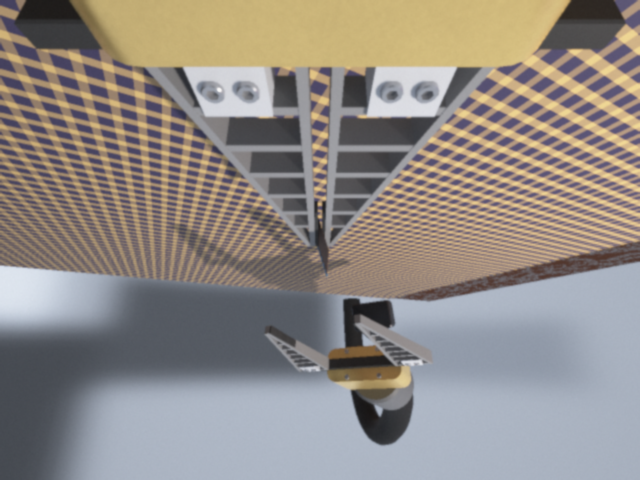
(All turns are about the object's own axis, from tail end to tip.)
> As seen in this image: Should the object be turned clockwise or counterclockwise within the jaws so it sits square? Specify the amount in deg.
16° clockwise
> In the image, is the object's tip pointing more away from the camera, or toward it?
away
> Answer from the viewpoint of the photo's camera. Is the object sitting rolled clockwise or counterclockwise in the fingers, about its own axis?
counterclockwise
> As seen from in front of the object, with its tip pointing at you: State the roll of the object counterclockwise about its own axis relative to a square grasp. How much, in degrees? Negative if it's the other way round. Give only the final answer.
-16
